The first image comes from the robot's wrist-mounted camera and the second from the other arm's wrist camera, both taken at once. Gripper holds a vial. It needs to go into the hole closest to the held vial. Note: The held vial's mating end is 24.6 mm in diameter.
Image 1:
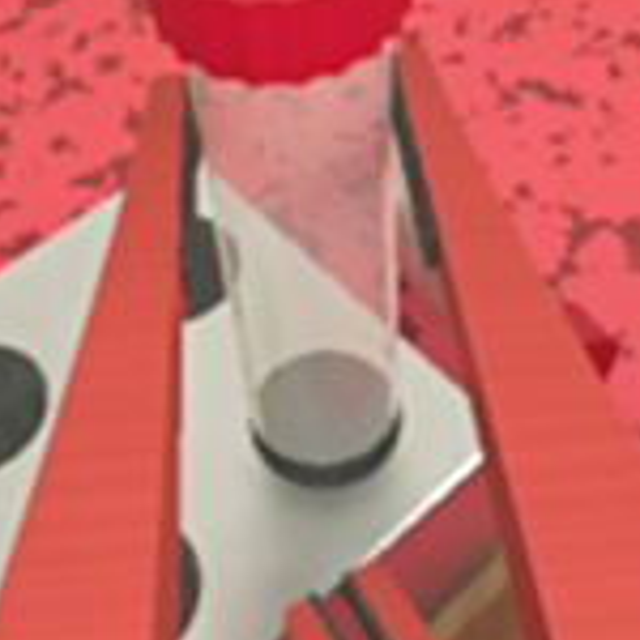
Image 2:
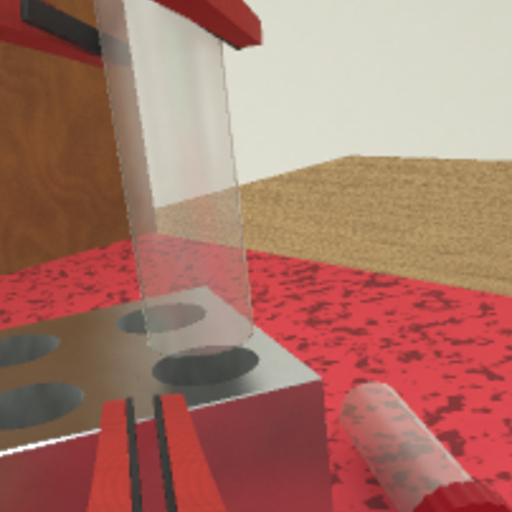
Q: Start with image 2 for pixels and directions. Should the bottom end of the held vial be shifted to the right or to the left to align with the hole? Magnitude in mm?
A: 0.0 mm

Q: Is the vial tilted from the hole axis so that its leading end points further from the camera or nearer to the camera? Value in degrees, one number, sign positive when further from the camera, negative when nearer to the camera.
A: 0.0
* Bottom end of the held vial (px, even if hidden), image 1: (323,397)
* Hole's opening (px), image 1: (325,416)
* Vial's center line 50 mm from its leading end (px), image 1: (302,199)
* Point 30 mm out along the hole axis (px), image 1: (314,311)
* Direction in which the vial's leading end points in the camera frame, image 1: [0.07, 0.72, 0.69]
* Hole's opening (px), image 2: (204,364)
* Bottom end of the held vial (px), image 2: (201,340)
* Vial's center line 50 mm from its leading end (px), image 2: (171,119)
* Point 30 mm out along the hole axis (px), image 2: (188,240)
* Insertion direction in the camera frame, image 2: [0.15, 0.91, 0.38]
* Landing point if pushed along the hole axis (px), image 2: (204,364)
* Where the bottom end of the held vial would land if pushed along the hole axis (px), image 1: (325,416)

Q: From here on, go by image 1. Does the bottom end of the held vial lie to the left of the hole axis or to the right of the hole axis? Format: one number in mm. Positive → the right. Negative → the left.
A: 0.0
